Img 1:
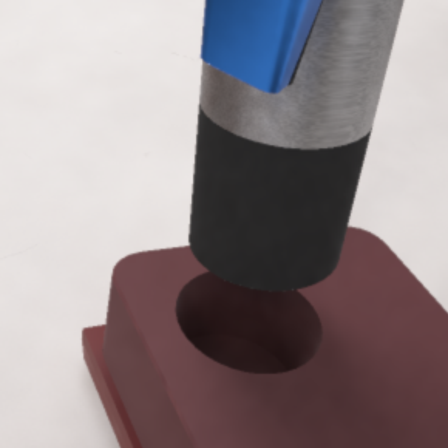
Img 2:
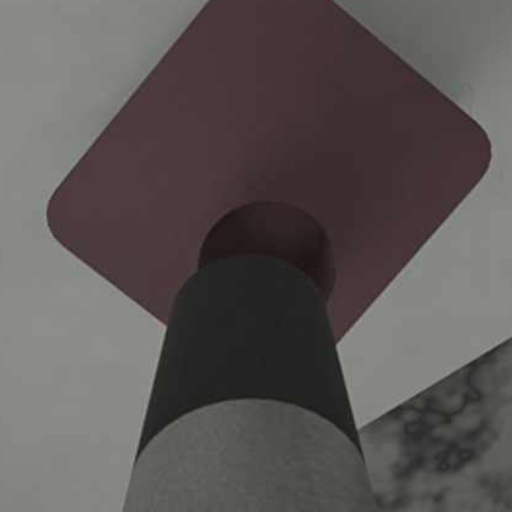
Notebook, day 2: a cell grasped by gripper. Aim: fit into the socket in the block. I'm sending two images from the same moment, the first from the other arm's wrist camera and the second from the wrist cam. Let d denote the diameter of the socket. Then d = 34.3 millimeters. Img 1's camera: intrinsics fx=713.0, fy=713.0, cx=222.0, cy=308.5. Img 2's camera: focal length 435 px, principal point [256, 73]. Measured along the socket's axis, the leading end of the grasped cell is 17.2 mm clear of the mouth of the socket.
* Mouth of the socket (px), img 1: [249, 317]
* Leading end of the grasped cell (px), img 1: [264, 244]
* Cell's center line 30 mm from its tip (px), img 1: [285, 115]
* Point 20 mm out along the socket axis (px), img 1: [271, 249]
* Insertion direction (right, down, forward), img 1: [-0.20, 0.72, 0.66]
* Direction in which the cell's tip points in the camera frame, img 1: [-0.09, 0.76, 0.65]
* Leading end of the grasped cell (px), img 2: [249, 324]
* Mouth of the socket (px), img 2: [267, 268]
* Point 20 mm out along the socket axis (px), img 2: [270, 320]
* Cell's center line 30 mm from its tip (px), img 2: [249, 486]
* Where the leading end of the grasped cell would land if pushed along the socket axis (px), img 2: [249, 279]
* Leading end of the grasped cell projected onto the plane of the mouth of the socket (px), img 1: [246, 301]

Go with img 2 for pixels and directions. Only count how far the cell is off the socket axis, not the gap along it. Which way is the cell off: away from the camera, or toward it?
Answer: away

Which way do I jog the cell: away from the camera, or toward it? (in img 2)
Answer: toward

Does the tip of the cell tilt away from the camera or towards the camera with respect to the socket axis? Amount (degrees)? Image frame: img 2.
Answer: Towards, 6°

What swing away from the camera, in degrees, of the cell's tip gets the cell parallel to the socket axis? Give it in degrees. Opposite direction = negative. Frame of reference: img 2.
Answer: 6

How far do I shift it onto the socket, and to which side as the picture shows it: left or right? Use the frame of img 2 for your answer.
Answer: 4 mm to the right
